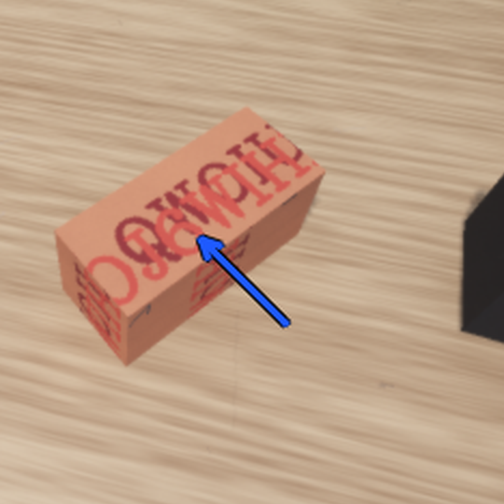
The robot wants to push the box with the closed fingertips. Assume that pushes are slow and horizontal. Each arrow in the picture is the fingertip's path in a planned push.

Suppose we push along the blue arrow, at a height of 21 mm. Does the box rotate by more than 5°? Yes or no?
No
